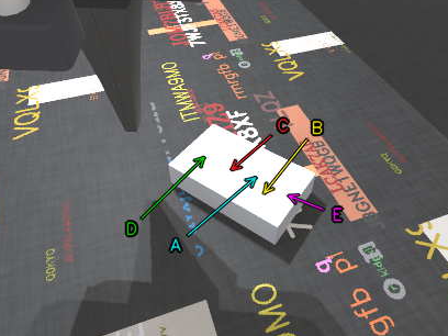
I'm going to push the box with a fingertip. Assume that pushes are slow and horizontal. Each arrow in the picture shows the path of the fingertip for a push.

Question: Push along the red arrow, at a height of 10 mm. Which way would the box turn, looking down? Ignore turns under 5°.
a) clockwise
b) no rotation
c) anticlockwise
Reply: c
